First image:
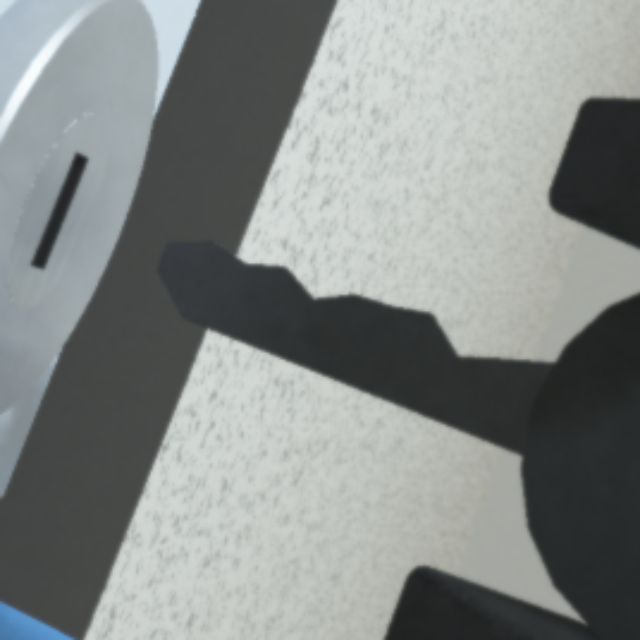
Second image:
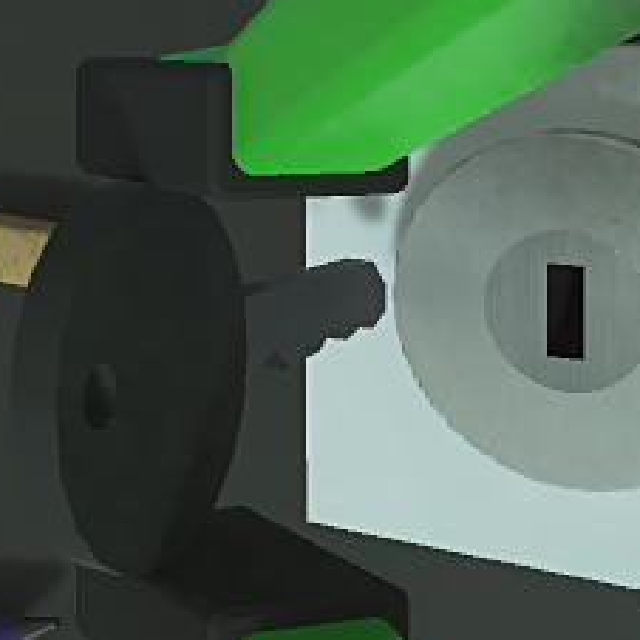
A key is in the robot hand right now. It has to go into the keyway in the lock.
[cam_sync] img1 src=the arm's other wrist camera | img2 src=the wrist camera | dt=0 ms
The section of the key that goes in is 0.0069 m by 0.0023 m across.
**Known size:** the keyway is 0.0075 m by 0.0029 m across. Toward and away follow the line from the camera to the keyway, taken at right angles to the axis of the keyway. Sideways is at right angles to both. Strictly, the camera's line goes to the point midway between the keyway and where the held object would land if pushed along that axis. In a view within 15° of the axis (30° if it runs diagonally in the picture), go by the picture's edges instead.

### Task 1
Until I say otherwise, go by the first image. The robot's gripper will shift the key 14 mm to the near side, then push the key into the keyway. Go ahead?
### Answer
Yes. It's already straight, so go ahead.
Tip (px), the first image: [165, 257]
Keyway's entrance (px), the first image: [59, 211]
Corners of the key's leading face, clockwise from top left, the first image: [167, 241], [175, 245], [164, 273], [156, 270]
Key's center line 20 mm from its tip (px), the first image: [437, 365]
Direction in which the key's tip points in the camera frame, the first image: [-0.91, -0.33, 0.27]
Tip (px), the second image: [373, 296]
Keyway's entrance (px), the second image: [565, 311]
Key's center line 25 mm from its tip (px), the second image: [237, 340]
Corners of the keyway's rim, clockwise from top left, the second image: [546, 262], [585, 266], [585, 360], [547, 356]
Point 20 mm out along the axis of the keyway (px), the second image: [480, 350]
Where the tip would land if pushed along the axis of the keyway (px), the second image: [389, 290]
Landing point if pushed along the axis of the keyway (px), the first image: [119, 239]

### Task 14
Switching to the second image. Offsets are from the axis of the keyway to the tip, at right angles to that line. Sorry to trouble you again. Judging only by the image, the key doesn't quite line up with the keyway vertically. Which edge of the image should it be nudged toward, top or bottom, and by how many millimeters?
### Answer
Bottom, 6 mm

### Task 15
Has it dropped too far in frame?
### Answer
No
